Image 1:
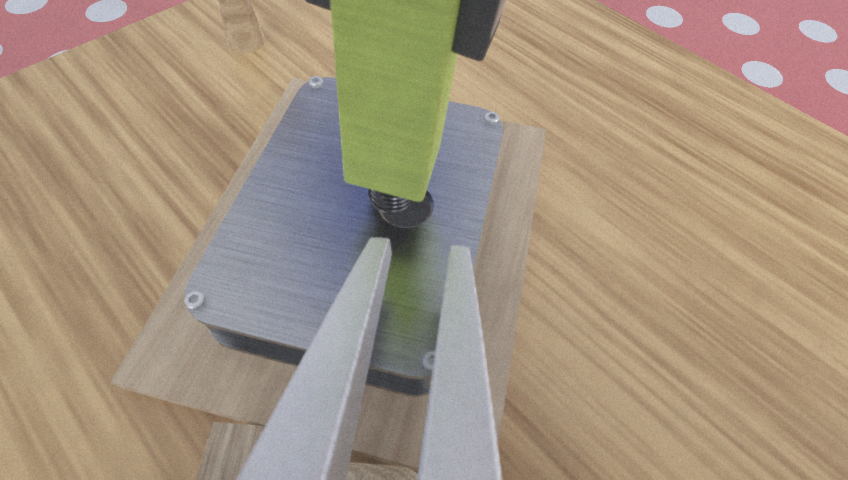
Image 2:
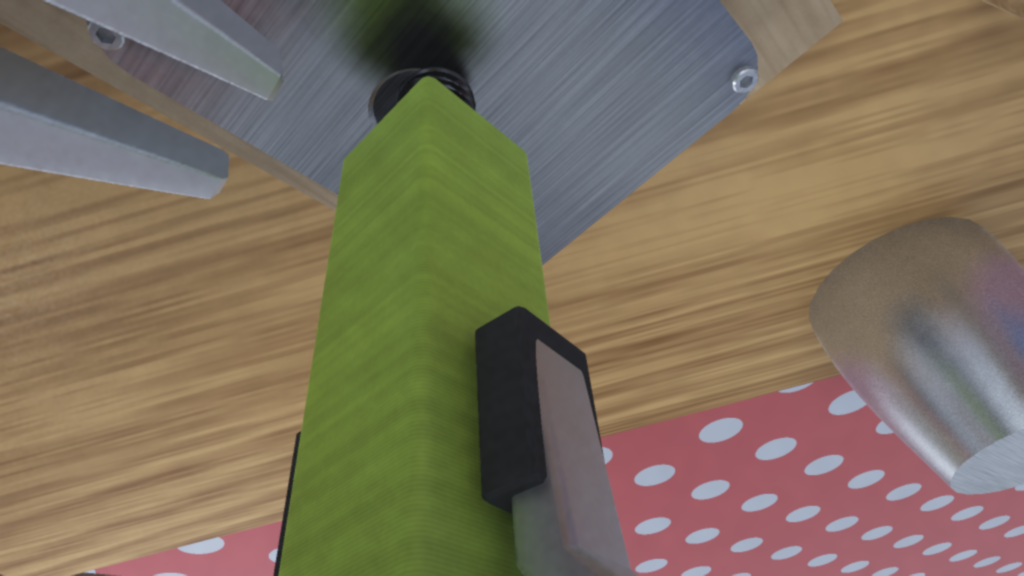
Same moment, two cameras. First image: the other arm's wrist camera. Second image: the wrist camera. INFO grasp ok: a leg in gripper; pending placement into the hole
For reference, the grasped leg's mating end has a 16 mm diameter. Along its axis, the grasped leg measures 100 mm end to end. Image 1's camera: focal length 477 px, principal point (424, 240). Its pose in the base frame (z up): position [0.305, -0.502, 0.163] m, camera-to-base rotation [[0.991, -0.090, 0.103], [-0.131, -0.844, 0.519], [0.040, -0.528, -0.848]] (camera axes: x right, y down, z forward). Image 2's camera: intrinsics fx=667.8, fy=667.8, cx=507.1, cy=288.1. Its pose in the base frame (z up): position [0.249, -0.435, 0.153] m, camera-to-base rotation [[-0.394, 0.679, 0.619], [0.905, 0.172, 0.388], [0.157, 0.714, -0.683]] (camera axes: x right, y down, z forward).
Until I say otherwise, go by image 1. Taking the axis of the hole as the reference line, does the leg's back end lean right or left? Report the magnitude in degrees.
3 degrees right

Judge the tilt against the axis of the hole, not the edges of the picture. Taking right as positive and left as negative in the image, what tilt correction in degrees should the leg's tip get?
3°

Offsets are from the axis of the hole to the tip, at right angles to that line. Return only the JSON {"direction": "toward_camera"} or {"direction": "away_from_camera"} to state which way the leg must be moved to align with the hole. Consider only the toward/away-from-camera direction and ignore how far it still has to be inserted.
{"direction": "toward_camera"}

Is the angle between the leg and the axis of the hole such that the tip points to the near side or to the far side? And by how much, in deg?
4 degrees to the far side
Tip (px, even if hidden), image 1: (391, 195)
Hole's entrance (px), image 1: (406, 204)
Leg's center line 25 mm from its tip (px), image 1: (394, 149)
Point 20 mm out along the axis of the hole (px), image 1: (406, 166)
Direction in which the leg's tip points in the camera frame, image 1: [-0.10, 0.47, 0.88]
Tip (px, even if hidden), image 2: (436, 100)
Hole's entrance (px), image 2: (415, 112)
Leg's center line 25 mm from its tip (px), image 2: (435, 177)
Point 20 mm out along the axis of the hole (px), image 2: (422, 169)
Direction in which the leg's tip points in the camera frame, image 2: [-0.07, -0.73, 0.68]
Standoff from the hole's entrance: 2.0 mm
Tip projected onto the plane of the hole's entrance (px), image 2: (435, 95)
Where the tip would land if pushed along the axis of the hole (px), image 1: (391, 199)
